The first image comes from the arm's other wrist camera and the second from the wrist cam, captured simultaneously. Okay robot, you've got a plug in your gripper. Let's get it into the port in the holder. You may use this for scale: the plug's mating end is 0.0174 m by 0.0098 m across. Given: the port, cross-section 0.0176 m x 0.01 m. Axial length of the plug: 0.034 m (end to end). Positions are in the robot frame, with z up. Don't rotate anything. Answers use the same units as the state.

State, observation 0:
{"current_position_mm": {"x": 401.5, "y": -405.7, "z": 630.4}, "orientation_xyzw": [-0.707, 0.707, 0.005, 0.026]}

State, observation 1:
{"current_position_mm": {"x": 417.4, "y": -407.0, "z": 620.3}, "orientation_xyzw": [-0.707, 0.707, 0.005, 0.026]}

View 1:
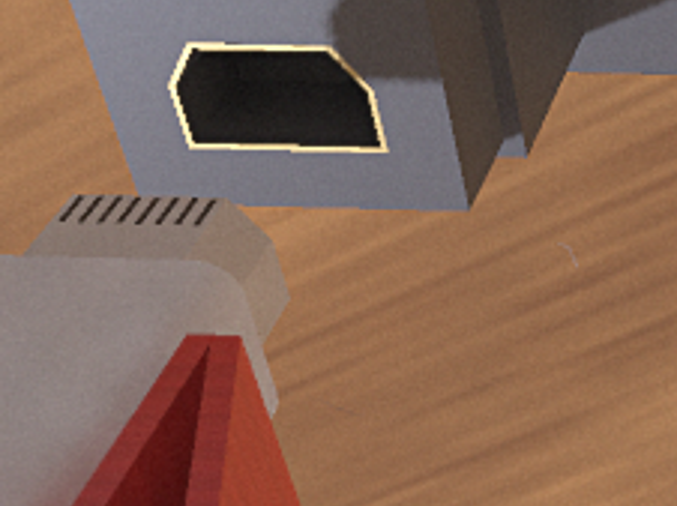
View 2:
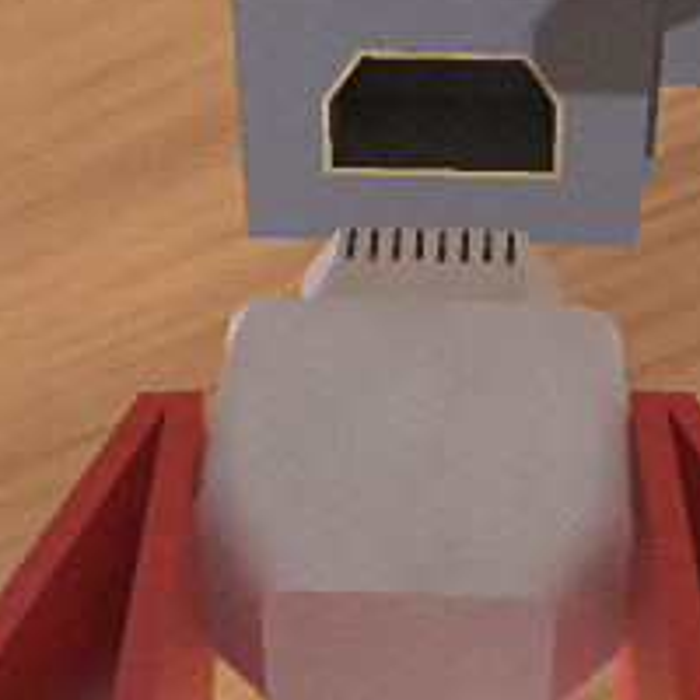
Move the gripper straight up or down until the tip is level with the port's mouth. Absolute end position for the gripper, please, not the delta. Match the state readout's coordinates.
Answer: {"x": 417.4, "y": -407.0, "z": 597.8}

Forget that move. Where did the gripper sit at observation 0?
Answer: {"x": 401.5, "y": -405.7, "z": 630.4}
